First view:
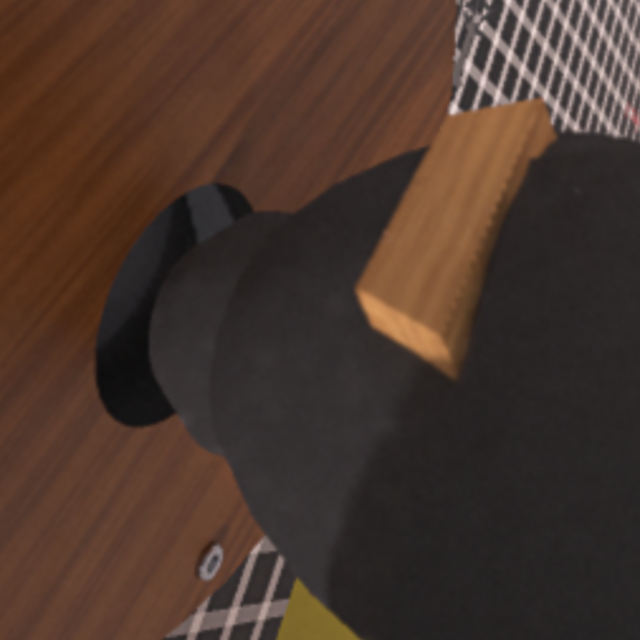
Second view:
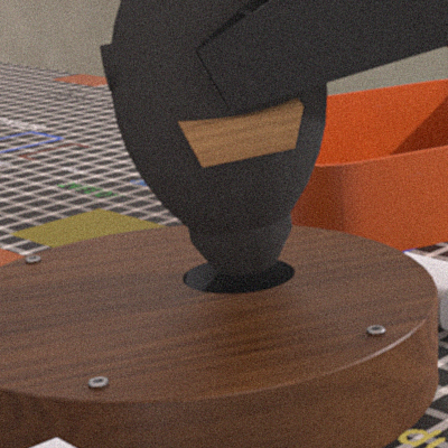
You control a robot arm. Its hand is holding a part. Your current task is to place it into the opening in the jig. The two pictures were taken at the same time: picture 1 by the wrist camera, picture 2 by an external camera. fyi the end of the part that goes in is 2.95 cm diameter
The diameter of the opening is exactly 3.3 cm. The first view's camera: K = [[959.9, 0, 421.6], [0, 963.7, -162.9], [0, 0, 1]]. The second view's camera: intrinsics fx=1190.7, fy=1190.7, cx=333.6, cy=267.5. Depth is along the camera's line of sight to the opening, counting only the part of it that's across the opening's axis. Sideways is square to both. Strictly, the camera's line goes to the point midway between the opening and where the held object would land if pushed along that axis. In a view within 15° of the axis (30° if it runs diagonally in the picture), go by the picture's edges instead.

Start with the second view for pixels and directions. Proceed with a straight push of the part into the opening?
Not yet. Swing the part's tail end 4° to the right and 10° away from the viewer, pivoting on its leading end. Move the part 0.0021 m to the left. Then push it straight in.
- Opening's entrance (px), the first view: (185, 301)
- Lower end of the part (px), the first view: (201, 317)
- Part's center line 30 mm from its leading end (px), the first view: (384, 352)
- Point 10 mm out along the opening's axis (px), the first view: (238, 325)
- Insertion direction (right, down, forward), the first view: [-0.86, -0.09, 0.50]
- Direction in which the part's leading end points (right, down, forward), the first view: [-0.87, 0.10, 0.49]
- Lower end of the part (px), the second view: (245, 258)
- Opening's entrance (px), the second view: (238, 274)
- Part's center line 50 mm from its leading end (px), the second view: (221, 96)
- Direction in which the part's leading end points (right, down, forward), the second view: [0.09, 0.87, 0.49]
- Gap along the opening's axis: 0.0051 m
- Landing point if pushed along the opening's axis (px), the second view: (246, 275)
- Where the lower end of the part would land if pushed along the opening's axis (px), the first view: (174, 305)
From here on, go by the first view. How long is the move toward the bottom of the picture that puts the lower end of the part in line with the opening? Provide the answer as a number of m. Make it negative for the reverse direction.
-0.0011
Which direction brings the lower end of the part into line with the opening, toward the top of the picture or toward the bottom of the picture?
Up
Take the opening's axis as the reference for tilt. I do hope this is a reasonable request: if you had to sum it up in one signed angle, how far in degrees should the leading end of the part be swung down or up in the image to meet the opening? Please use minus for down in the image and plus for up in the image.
+9°
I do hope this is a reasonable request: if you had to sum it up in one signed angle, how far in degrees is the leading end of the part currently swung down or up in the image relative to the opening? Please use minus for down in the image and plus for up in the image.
-9°
